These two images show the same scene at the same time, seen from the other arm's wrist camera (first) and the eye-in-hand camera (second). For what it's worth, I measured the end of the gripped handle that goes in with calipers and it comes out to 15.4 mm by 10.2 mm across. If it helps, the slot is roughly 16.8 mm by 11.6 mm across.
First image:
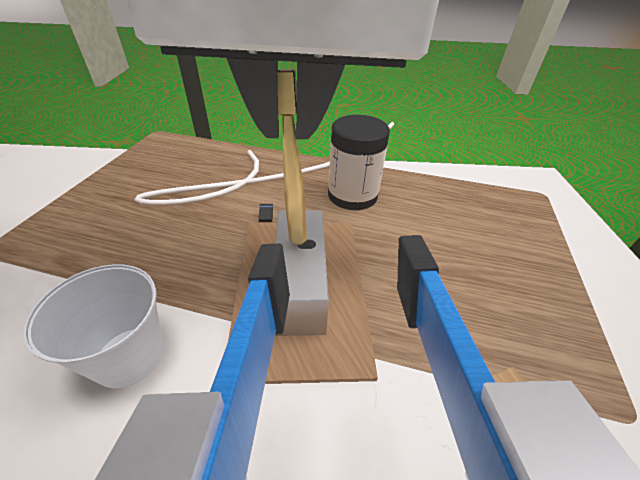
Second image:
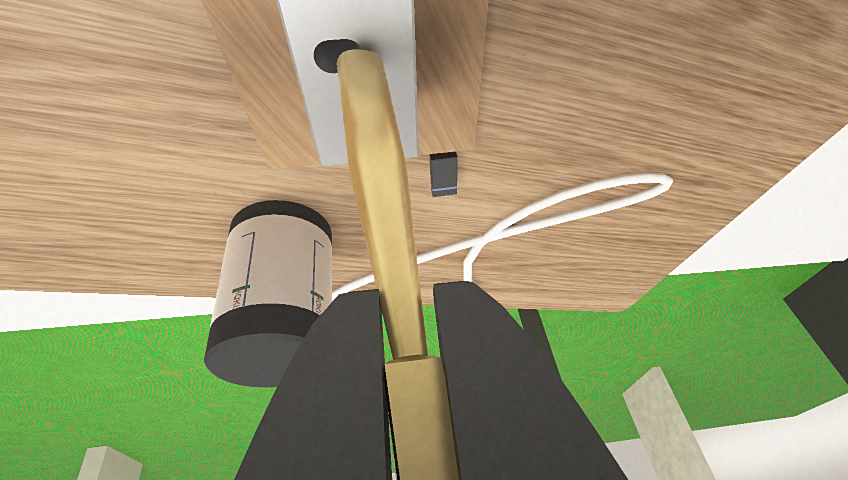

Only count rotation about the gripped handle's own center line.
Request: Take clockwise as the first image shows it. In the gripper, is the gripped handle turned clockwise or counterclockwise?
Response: clockwise
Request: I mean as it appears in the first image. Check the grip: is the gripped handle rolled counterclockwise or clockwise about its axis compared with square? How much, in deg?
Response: 10° clockwise
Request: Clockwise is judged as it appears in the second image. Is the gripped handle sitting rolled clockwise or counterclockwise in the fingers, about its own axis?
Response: clockwise
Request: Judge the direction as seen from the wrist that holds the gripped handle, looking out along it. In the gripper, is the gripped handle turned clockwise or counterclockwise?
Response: clockwise
